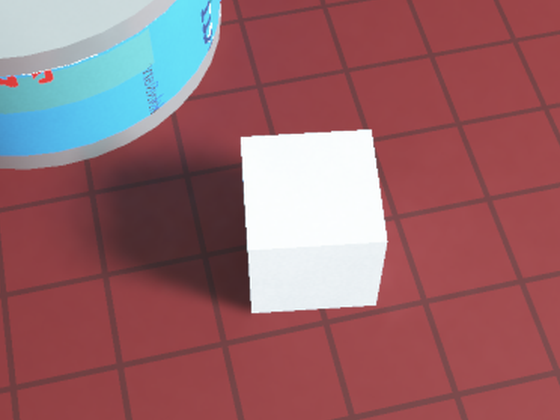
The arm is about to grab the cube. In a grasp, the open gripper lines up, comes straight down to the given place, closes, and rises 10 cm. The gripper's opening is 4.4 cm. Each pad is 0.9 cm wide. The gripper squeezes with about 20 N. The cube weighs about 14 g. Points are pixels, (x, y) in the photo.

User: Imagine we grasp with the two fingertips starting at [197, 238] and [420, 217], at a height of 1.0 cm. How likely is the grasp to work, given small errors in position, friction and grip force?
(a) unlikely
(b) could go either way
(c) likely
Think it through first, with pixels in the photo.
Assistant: Way in: clear.
The fingers overlap it by 1.4 cm from their tips.
Width at the pads: 2.4 cm
Once gripped, the pads press on it head-on.
Weight: about 14 g
Center of mass: [310, 223], 0.0 cm horizontally from the middle of where it's gripped
The pads can hold that.
Answer: c
